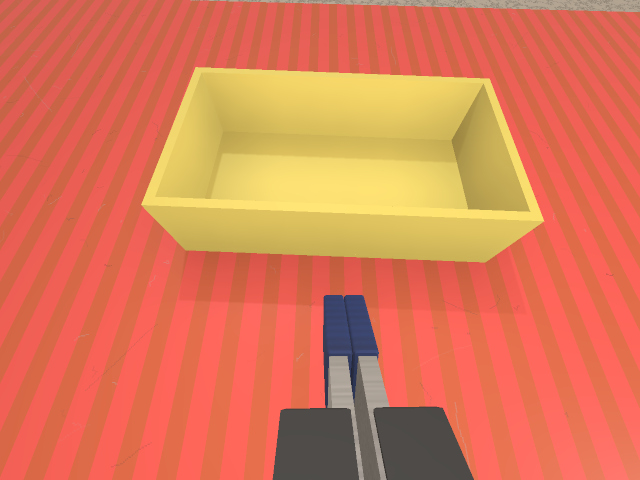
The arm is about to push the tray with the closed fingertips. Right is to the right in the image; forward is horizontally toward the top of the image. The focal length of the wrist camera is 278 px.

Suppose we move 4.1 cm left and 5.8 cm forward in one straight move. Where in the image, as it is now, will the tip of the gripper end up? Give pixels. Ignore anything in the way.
(247, 189)

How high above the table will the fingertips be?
2.6 cm

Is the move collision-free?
No

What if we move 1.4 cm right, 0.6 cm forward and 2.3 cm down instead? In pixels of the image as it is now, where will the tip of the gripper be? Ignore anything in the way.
(367, 317)

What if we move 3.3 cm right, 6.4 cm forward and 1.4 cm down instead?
(399, 198)
